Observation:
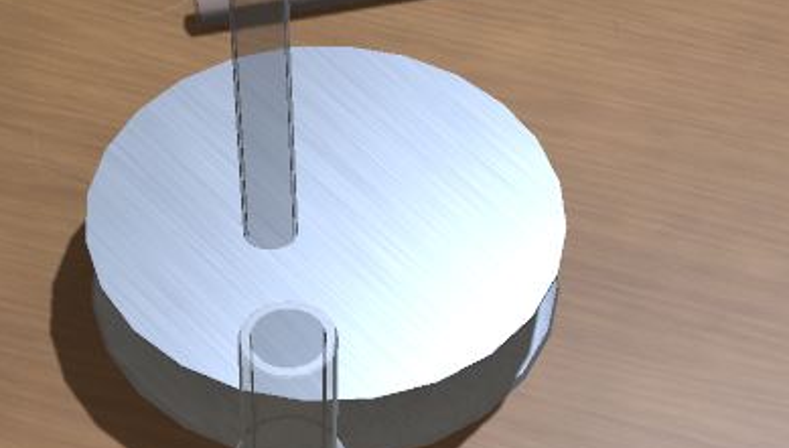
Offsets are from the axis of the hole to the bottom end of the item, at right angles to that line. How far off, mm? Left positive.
3 mm

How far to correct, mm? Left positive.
-3 mm

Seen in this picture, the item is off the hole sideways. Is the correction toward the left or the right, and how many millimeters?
Toward the right, 3 mm

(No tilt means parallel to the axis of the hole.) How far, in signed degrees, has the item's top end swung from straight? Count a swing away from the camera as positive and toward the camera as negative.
+6.9°
